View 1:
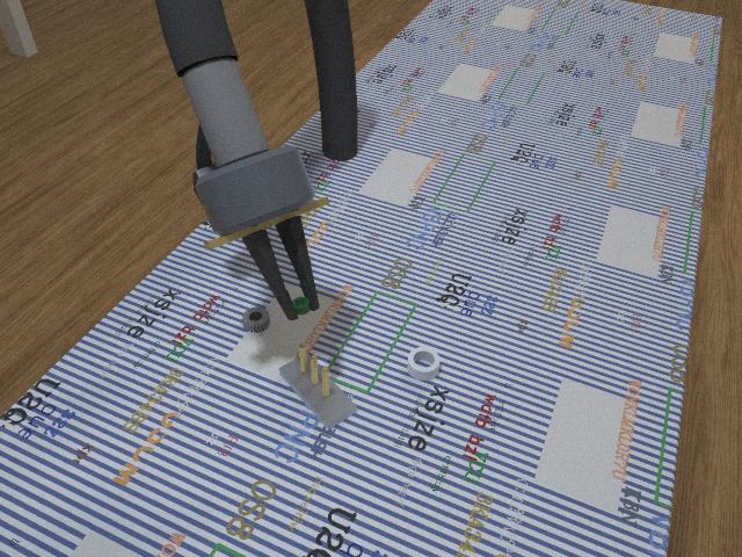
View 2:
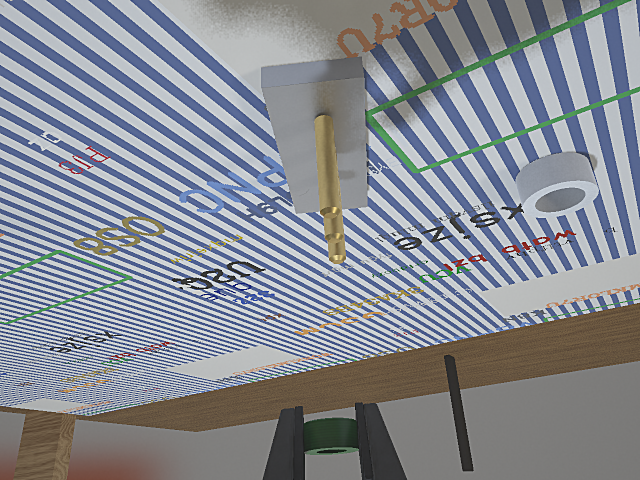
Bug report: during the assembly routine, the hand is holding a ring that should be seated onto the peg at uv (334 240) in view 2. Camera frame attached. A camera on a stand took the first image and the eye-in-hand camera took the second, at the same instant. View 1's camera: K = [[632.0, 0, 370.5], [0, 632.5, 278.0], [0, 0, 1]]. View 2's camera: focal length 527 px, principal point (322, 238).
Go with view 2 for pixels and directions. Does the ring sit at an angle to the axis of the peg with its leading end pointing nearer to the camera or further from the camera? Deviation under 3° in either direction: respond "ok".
ok

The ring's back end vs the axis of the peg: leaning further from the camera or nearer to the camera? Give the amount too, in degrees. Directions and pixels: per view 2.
Nearer, 2°

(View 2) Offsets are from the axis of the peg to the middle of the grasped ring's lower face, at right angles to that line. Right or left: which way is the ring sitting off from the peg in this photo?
left

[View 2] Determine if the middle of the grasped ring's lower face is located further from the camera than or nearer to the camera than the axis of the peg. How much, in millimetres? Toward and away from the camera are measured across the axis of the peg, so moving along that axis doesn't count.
Nearer, 6.2 mm
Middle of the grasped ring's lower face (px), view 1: (301, 309)
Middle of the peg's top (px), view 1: (313, 356)
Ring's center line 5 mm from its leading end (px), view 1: (300, 304)
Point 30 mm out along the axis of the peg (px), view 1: (312, 333)
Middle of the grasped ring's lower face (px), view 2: (329, 422)
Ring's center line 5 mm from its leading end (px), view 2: (331, 442)
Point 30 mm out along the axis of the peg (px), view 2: (341, 331)
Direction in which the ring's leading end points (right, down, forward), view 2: [-0.05, -0.88, 0.48]
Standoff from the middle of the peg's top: 55.9 mm
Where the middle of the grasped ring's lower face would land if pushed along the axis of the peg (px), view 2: (318, 232)
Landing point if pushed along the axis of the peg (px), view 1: (304, 354)

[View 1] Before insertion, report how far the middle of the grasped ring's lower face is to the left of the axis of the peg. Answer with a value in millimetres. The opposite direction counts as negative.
7.2

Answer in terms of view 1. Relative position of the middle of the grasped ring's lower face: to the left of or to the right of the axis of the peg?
Left
